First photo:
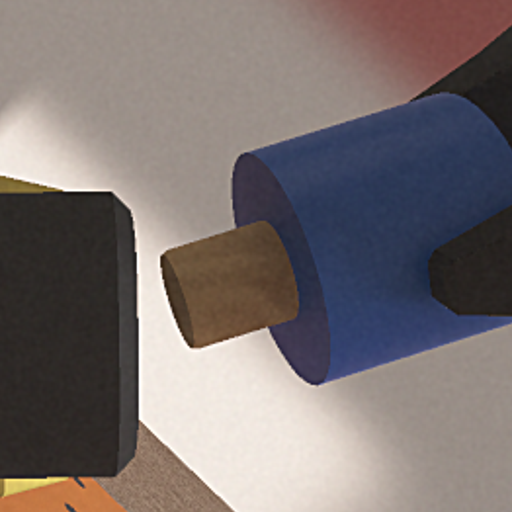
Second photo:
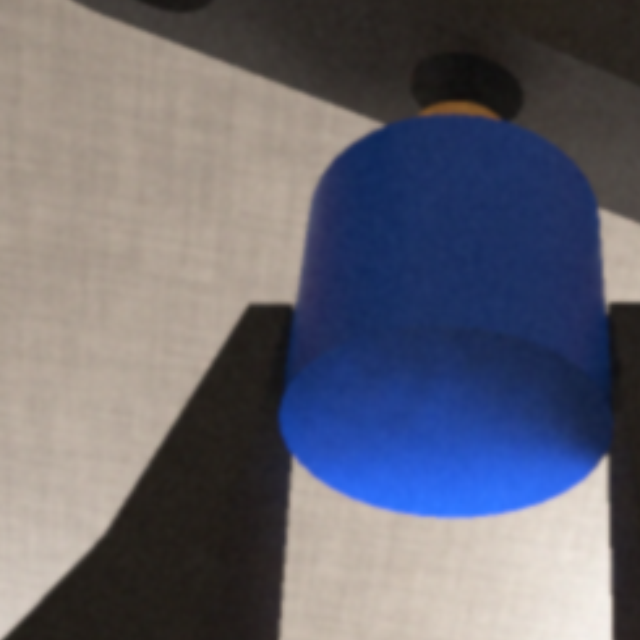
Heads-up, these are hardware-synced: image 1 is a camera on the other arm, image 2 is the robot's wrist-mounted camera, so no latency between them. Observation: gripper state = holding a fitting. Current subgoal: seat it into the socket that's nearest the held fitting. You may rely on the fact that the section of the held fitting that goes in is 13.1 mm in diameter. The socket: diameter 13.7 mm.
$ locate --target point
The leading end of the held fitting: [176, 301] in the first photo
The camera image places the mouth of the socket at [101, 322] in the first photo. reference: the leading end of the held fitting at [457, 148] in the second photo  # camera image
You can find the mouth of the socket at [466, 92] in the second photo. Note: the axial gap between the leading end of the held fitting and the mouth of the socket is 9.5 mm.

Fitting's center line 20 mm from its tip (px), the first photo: [326, 254]
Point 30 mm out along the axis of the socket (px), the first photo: [338, 319]
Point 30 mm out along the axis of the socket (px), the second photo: [421, 321]
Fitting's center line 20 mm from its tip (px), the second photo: [452, 281]
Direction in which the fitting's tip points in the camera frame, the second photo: [0.04, -0.85, 0.53]
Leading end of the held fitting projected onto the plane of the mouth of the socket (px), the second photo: [471, 78]
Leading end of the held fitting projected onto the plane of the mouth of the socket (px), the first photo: [101, 302]
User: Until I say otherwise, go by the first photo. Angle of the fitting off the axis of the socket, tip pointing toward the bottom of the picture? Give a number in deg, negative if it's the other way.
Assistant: 17
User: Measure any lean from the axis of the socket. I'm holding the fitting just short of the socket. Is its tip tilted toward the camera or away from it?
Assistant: Toward the camera.
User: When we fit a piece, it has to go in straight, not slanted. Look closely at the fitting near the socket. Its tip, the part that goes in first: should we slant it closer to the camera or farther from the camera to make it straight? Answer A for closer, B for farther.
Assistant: B
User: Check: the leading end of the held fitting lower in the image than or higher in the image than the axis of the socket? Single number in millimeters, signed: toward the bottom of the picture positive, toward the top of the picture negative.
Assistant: -2.6
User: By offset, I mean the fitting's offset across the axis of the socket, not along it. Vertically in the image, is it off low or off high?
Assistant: High
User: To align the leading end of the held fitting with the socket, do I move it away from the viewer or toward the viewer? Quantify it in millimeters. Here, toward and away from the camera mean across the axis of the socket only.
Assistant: Away, 0.4 mm
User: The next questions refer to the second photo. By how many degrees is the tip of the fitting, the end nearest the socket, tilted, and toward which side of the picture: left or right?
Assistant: 6° to the left
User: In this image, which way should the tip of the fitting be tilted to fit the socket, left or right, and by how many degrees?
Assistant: Right, 6 degrees
